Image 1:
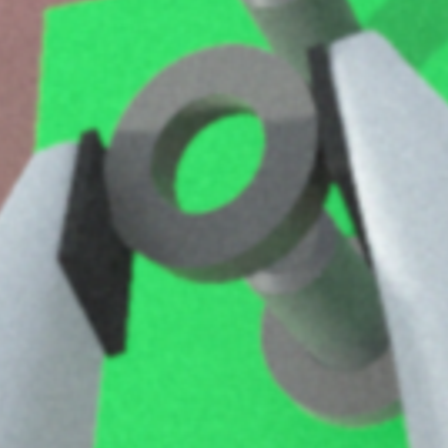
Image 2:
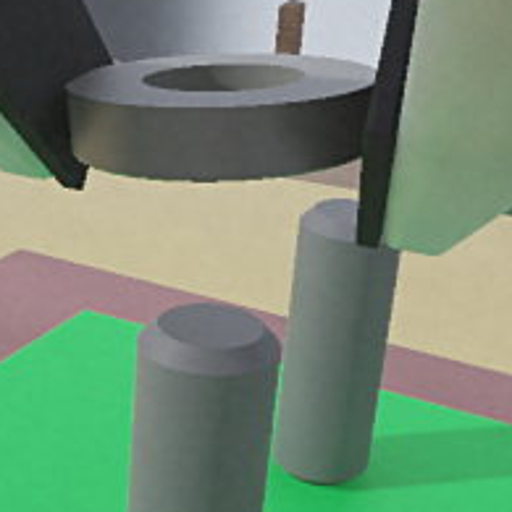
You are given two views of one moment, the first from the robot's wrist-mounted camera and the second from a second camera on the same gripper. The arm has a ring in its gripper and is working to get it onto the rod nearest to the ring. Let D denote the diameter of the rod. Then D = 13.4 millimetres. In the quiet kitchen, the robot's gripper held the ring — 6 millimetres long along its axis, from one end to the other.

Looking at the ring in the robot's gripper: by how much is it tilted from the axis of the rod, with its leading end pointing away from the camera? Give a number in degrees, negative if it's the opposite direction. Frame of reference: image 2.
-1.9
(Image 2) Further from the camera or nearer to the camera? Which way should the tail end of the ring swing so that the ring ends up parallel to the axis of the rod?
Nearer
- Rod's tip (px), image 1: (279, 236)
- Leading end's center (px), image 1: (230, 172)
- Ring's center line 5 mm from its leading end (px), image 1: (209, 154)
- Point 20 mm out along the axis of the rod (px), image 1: (223, 166)
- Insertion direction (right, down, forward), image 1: [0.34, 0.47, 0.82]
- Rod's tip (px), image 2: (211, 324)
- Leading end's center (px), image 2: (227, 143)
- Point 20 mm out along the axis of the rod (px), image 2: (229, 111)
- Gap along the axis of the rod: 17.0 mm
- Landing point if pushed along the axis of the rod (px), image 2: (212, 321)
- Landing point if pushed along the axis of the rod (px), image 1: (277, 231)
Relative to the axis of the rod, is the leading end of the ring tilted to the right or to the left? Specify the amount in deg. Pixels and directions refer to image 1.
Right, 7.7 deg
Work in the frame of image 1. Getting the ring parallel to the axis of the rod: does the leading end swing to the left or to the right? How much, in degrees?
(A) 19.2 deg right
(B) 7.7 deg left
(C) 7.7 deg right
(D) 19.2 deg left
B
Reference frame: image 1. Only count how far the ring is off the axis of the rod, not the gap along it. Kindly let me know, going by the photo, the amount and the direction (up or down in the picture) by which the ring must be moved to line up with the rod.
Down, 0.7 mm
